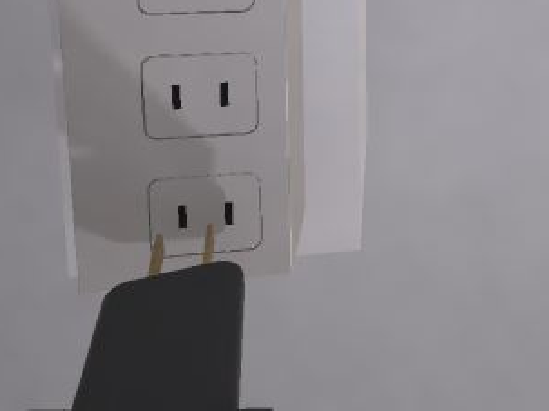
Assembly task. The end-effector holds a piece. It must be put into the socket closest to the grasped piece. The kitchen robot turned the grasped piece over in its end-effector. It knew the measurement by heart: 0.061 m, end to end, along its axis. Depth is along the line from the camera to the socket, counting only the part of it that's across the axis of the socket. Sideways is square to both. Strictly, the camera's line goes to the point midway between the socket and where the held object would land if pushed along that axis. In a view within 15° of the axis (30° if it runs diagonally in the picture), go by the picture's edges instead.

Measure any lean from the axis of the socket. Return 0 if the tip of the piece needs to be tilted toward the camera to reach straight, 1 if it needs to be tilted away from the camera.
1

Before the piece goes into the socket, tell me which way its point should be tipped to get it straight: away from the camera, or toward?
Away

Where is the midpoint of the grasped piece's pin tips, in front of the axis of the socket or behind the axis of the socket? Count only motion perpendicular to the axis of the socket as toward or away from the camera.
Behind

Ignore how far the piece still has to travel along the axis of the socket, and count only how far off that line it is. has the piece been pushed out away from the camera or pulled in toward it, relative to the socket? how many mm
pushed out away from the camera, 4 mm

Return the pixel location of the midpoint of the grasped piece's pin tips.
(186, 237)

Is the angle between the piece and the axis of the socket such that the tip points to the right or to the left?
Left

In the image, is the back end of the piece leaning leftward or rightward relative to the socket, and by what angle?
Rightward, 13°

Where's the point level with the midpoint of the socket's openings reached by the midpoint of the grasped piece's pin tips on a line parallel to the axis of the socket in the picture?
(192, 224)

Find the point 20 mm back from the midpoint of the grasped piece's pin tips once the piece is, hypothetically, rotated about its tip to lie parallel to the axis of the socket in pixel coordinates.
(158, 294)

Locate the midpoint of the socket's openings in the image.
(205, 215)

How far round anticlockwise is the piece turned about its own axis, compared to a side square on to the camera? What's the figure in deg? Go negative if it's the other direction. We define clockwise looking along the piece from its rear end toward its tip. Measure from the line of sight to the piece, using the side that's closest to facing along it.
12

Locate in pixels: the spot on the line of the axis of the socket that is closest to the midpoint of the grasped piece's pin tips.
(200, 227)

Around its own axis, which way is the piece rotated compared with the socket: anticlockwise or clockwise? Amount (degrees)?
1° anticlockwise

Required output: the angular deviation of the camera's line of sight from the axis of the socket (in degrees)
37

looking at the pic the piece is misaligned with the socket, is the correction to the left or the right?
to the right

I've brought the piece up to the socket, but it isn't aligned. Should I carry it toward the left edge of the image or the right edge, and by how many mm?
The right edge, 2 mm
